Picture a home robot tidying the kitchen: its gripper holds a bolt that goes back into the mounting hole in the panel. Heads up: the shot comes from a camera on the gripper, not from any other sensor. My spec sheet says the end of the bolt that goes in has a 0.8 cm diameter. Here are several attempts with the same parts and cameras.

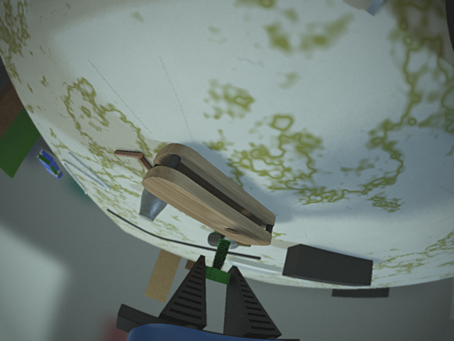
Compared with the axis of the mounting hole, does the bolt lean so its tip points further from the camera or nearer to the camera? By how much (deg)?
0°
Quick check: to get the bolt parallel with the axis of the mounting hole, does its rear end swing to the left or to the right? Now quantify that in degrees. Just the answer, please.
0°
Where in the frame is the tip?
[225, 240]
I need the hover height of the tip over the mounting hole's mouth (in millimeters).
6.6

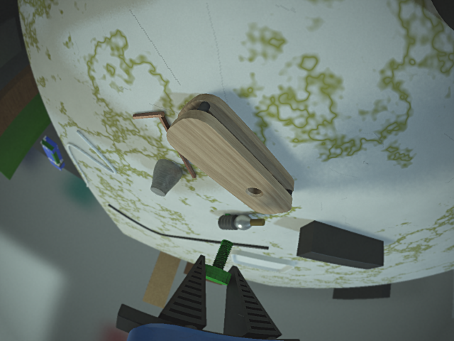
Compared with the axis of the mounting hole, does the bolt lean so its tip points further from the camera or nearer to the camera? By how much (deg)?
5° further
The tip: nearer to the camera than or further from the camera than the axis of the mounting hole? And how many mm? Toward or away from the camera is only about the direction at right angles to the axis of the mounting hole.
19.5 mm further
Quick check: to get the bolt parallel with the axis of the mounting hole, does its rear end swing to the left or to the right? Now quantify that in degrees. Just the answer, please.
4° right
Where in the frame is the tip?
[227, 241]
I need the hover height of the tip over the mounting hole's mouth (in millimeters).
29.3

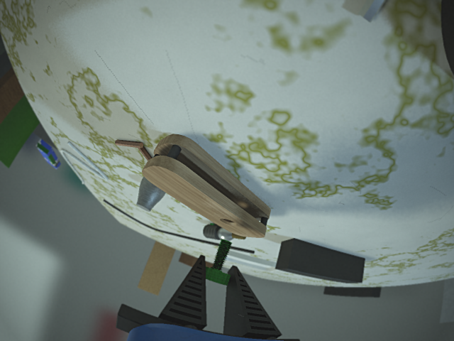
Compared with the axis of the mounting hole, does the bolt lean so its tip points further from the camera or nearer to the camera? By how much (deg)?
2° nearer
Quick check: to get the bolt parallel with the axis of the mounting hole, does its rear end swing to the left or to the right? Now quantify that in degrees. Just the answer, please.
2° right
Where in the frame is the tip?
[226, 241]
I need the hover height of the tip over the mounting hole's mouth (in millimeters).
12.2

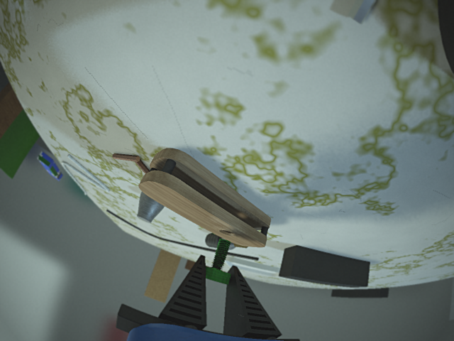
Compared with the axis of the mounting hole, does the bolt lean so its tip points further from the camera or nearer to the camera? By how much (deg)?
0°
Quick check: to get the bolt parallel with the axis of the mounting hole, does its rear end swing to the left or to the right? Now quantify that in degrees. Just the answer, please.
0°
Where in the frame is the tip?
[225, 240]
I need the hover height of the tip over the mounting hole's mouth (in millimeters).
5.2

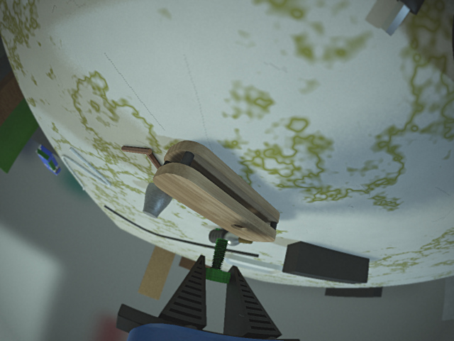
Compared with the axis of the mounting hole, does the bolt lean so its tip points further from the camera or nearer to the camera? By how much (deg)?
2° nearer
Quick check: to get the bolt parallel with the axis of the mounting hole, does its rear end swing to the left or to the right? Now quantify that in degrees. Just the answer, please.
4° left
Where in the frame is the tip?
[222, 239]
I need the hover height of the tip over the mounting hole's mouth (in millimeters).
10.6

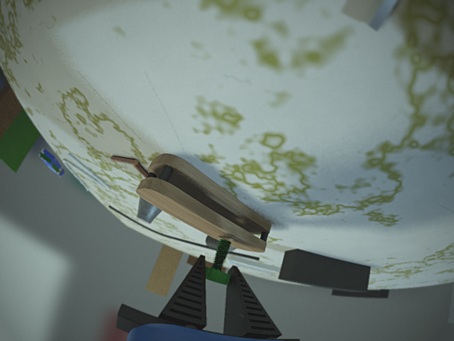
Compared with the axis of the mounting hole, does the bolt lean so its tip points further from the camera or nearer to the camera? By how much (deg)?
0°
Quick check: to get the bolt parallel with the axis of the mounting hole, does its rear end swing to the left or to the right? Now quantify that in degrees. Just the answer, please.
0°
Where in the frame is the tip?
[225, 240]
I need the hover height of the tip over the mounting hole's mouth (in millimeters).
1.6

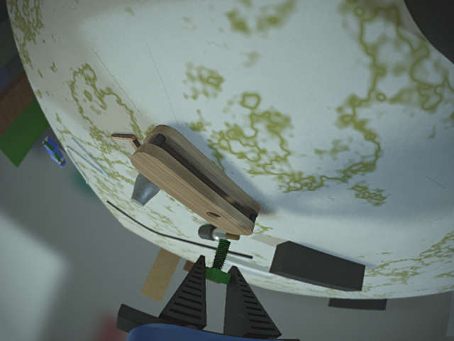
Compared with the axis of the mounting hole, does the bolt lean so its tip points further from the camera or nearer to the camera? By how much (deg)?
1° nearer
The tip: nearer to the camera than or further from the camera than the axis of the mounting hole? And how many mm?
2.7 mm further
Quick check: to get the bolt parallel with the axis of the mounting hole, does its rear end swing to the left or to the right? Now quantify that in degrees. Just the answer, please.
4° left
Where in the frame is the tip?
[225, 240]
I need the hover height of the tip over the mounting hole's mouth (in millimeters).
11.9

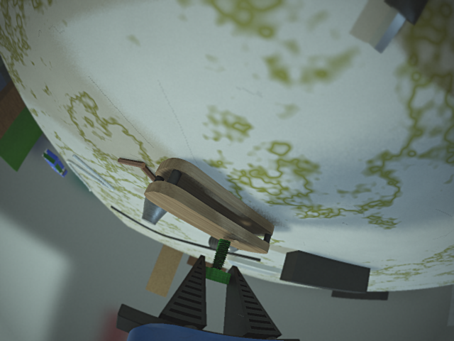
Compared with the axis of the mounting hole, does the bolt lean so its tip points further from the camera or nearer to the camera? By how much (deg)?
1° further
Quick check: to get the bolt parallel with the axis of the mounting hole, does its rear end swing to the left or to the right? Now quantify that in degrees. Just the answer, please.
2° left
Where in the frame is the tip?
[225, 240]
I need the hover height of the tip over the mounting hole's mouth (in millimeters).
2.2
